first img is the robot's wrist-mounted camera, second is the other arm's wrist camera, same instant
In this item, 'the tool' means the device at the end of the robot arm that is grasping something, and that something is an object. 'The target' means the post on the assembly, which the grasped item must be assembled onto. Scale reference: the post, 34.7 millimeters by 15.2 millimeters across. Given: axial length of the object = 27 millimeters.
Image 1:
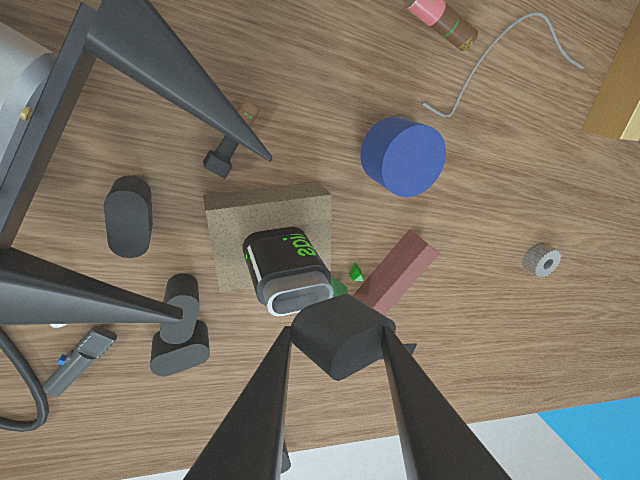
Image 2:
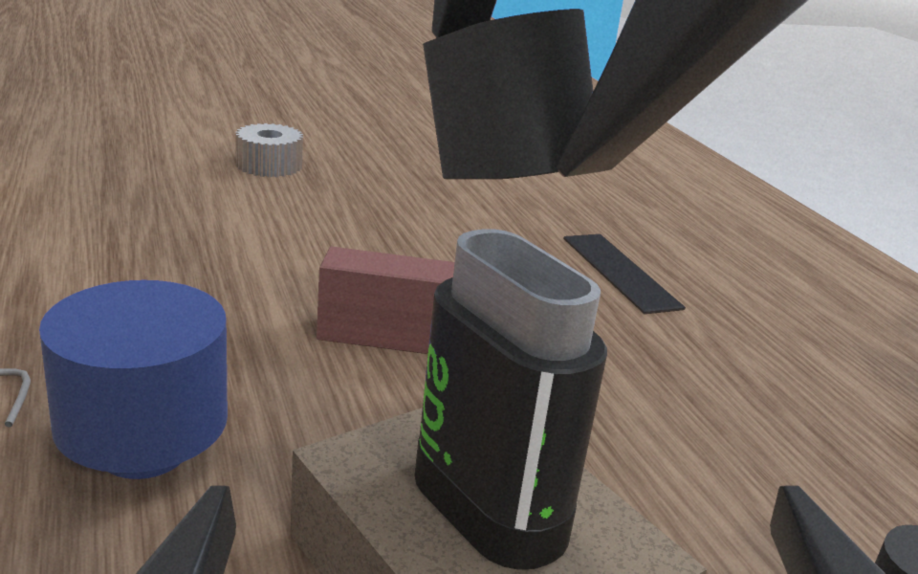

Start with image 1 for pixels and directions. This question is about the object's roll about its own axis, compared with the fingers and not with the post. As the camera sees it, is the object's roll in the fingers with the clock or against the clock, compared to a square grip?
with the clock
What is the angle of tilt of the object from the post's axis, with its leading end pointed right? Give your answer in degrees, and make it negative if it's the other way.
-21
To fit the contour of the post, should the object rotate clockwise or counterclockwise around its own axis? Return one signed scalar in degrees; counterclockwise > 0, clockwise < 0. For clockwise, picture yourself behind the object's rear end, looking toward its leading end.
+11
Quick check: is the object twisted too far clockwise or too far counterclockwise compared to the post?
clockwise
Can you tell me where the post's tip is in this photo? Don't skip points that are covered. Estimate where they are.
(301, 299)
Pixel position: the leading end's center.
(323, 318)
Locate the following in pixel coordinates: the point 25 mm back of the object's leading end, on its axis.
(362, 347)
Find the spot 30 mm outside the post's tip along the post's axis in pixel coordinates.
(320, 340)
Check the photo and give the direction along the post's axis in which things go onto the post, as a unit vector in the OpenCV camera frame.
[-0.32, -0.47, 0.82]
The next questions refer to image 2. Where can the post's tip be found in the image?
(526, 264)
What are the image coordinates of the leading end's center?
(517, 170)
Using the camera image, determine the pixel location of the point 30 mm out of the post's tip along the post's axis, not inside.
(548, 116)
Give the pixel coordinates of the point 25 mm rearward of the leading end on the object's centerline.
(499, 38)
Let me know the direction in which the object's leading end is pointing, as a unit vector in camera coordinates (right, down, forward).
[0.15, 0.97, 0.17]
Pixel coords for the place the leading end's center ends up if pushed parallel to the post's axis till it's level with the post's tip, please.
(506, 252)
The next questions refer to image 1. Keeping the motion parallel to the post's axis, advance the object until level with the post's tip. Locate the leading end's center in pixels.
(312, 296)
